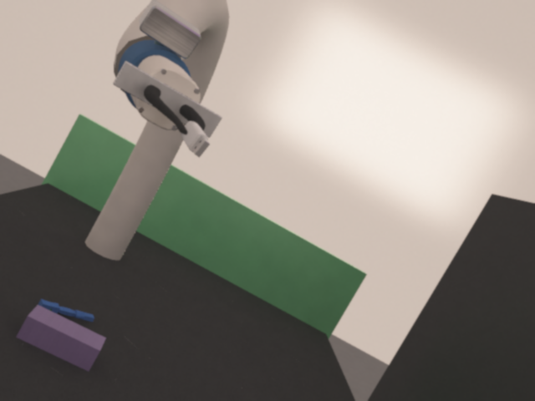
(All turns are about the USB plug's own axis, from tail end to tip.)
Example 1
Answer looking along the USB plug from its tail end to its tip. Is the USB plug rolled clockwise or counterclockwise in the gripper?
counterclockwise
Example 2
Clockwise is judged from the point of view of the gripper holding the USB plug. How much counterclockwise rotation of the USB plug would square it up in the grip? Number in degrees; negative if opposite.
-7
